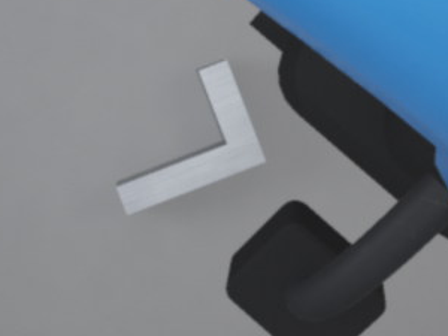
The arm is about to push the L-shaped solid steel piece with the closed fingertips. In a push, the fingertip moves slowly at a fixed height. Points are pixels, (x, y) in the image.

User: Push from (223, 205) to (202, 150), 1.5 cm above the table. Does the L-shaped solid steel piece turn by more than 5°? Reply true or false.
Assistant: false
